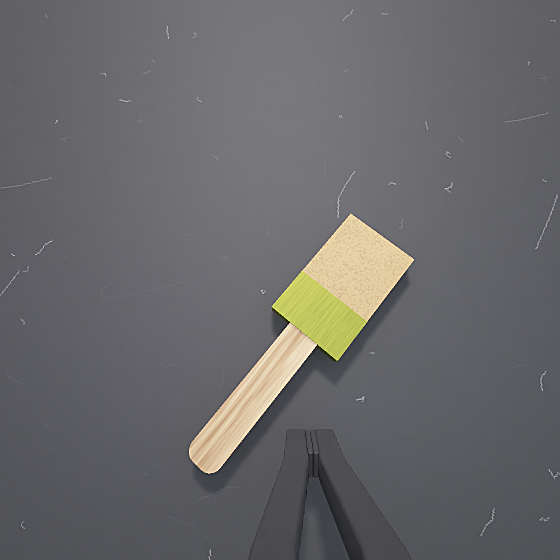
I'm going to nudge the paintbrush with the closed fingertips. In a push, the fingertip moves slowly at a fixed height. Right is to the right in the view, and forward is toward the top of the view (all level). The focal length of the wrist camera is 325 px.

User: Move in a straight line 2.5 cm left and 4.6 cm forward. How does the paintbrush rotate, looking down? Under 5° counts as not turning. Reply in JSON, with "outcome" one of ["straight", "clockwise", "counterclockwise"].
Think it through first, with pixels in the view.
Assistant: The push goes from (309, 440) to (261, 346).
In the view, it goes mostly up.
The center of mass is at (311, 324).
The push's line passes left of the center of mass.
Pushing up, left of the center of mass, turns it clockwise.
Answer: {"outcome": "clockwise"}
